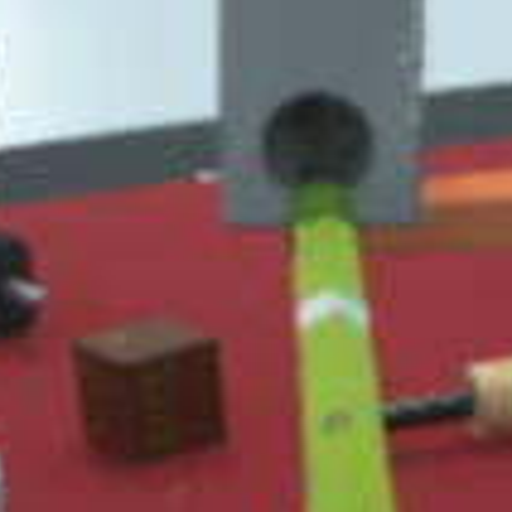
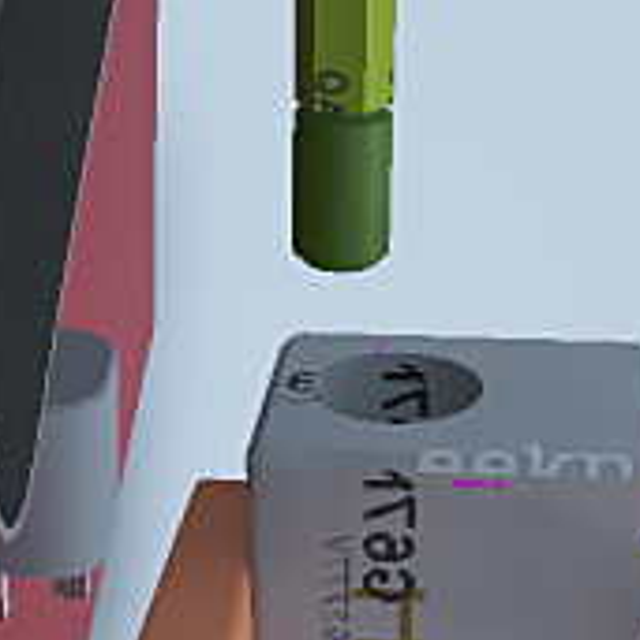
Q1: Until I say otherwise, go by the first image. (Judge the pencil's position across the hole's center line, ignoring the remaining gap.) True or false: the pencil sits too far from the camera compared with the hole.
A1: True
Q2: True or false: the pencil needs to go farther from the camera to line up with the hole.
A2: False
